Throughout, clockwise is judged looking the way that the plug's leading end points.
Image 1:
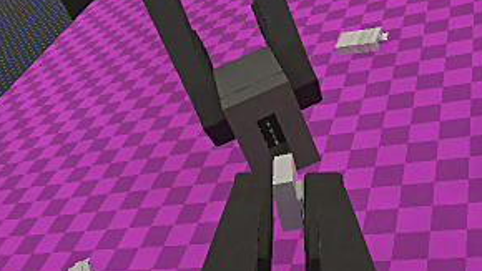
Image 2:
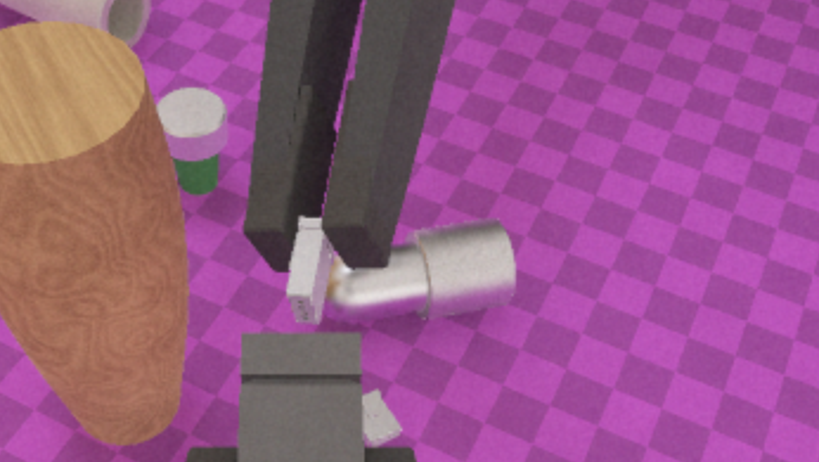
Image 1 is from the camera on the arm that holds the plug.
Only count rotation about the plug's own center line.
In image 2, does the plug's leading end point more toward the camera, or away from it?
toward
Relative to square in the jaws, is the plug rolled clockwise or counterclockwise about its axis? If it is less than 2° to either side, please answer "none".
counterclockwise
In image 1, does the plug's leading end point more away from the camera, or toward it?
away
